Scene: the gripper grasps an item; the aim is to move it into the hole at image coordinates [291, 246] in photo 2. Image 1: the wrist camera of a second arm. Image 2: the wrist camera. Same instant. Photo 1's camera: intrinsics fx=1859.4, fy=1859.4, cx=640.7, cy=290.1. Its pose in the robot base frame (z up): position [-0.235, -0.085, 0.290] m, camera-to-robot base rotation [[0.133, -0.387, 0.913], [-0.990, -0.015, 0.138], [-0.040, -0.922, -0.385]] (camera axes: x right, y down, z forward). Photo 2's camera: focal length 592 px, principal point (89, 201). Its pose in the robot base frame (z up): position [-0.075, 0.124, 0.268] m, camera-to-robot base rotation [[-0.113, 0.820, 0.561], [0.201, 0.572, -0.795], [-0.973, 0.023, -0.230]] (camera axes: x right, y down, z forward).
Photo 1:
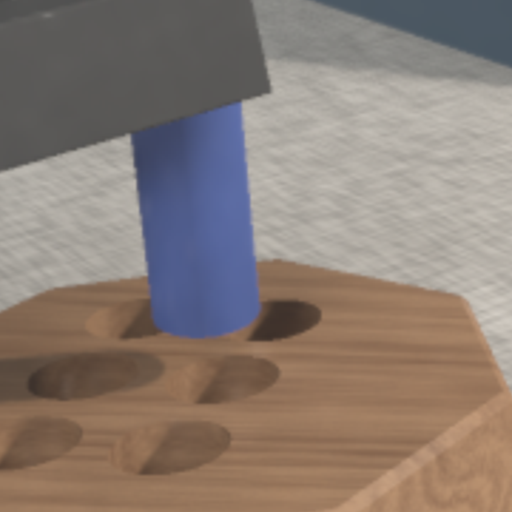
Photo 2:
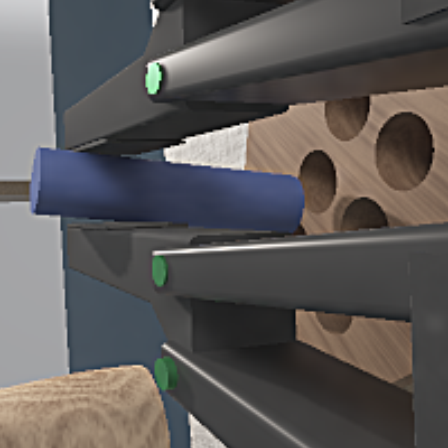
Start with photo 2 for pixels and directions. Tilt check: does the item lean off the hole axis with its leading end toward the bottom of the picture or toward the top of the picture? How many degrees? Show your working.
Leading end at (286, 205)
50 mm back along its center line: (94, 186)
If it were straight, that would be at (93, 210)
The difference has a component of 24.1 px toward the top of the picture
At about 4.29 px/mm, that's 24.1 / 4.29 = 5.6 mm
Its tail end leans asin(5.6 / 50) = 6° that way, so its leading end points toward the bottom of the picture
So: 6 deg down

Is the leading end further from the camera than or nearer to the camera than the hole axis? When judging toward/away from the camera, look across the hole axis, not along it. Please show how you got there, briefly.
Photo 2: leading end at (286, 205), hole at (291, 246)
Photo 1: leading end at (206, 312), hole at (269, 320)
Let g be the gap along the axis, d the offset away from photo 2's camera, and s the offset downward in photo 2
s ≈ -10.9 mm
In photo 2 it looks 0.3 mm out along the axis: 0.85 g + 0.53 d + 0.02 s = 0.3
In photo 1 it looks -8.7 mm across the axis (right is positive): 0.95 d - 0.3 s = -8.7
Solving: g = 8.5 mm, d = -12.6 mm
So: Nearer
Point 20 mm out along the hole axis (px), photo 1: (253, 199)
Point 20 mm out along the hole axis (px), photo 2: (224, 249)
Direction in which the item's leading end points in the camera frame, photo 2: [0.97, 0.09, 0.22]
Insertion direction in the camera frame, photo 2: [0.97, -0.02, 0.23]
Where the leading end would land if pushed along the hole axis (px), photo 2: (316, 204)
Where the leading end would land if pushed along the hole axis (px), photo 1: (213, 364)
